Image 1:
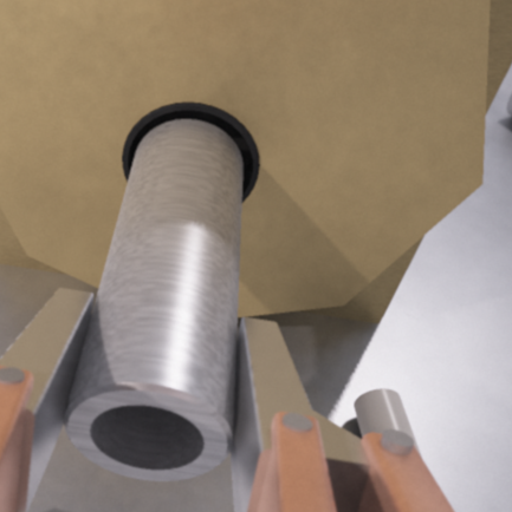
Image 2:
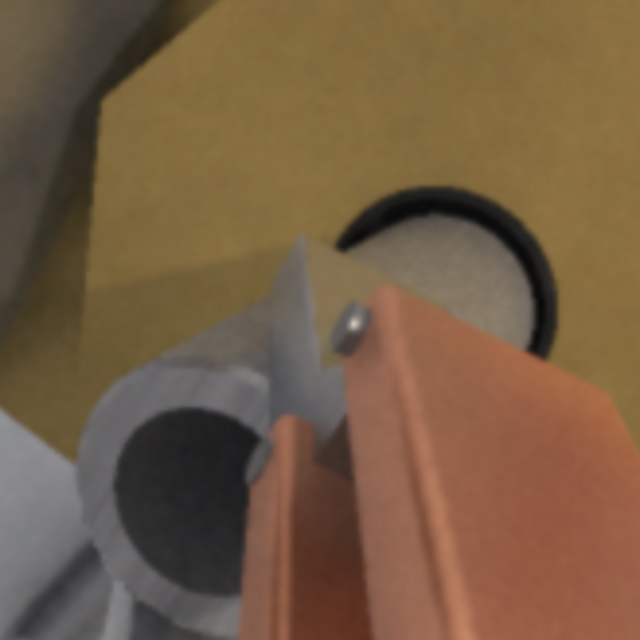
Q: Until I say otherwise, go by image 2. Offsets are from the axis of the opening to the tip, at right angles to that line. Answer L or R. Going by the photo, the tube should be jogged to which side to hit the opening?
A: L
